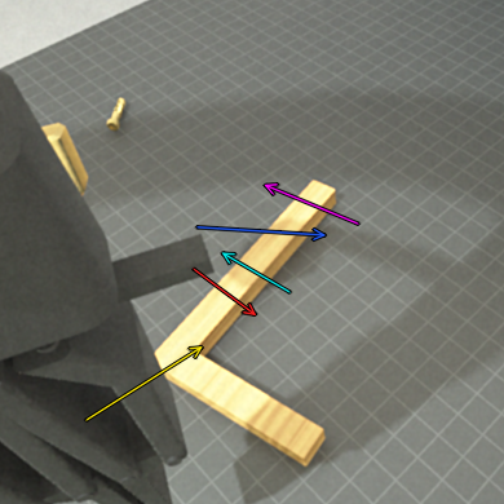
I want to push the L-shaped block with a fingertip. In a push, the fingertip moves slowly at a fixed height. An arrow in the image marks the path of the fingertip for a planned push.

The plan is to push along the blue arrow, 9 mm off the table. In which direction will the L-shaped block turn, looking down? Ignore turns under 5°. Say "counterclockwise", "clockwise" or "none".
clockwise
